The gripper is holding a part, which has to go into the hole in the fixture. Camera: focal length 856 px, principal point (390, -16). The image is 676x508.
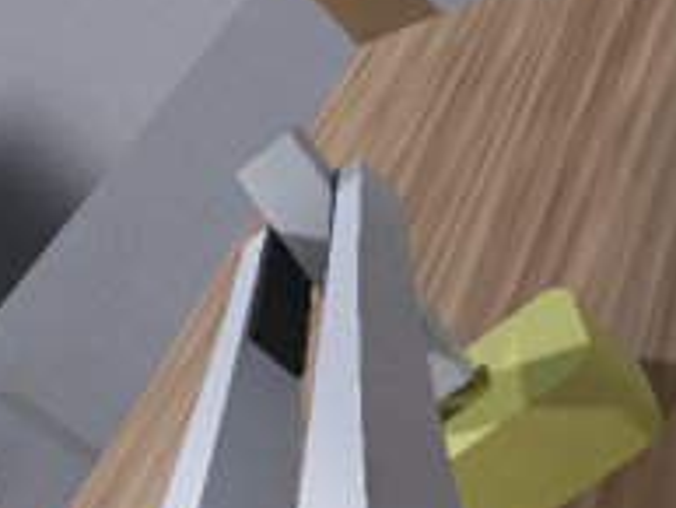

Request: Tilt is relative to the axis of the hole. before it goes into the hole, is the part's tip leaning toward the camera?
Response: yes

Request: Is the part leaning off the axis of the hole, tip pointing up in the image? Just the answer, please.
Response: no

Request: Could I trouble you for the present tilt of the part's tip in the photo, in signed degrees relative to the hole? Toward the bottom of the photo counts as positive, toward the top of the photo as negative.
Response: +13°
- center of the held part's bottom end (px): (442, 392)
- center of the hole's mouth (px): (456, 398)
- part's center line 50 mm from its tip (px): (276, 160)
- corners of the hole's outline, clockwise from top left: (422, 407), (486, 360), (492, 388), (426, 436)
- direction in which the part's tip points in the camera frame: [0.60, 0.78, -0.15]
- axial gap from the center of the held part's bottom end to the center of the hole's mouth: 3 mm
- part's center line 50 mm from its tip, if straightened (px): (242, 214)
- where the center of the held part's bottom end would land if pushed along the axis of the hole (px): (452, 401)
